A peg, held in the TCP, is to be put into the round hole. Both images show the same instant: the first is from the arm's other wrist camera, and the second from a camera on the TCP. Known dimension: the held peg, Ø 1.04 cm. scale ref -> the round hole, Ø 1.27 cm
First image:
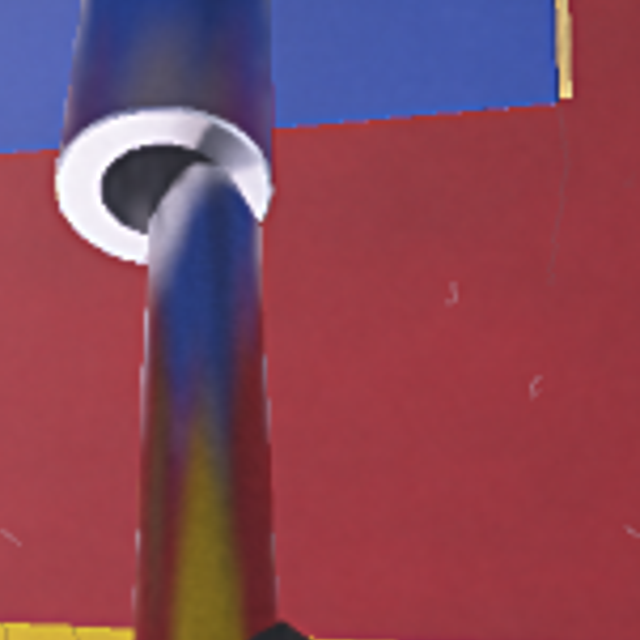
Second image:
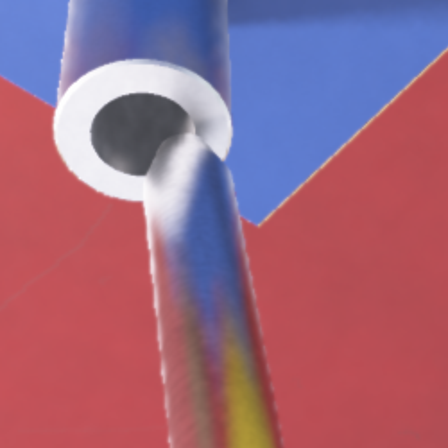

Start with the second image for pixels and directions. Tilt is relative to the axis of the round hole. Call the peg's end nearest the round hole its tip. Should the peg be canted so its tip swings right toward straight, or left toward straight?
Right
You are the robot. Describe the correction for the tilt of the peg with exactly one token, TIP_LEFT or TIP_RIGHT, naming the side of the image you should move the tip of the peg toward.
TIP_RIGHT
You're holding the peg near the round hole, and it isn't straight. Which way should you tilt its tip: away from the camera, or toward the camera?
toward
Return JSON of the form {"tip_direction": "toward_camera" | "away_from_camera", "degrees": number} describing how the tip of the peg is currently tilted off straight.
{"tip_direction": "away_from_camera", "degrees": 3}
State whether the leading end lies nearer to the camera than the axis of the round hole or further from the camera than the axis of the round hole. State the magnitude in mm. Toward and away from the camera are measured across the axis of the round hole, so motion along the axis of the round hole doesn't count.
Further, 0.7 mm
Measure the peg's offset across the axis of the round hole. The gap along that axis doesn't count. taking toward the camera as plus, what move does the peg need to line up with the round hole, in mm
+0.7 mm
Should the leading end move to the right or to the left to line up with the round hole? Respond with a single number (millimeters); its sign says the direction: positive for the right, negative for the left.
-4.9
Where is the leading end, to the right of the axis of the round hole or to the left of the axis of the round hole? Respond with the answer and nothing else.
Right
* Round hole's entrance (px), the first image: (163,191)
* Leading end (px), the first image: (204,190)
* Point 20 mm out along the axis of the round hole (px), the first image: (152,353)
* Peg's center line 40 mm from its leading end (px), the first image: (205,529)
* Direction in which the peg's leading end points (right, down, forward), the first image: [-0.03, -0.47, 0.88]
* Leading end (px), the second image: (183,155)
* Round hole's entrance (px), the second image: (142,135)
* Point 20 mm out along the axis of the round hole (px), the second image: (137,248)
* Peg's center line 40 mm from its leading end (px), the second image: (219,400)
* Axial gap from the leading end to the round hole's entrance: 2.7 mm
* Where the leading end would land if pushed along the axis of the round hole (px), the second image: (183,141)
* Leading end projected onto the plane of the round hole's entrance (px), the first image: (204,170)
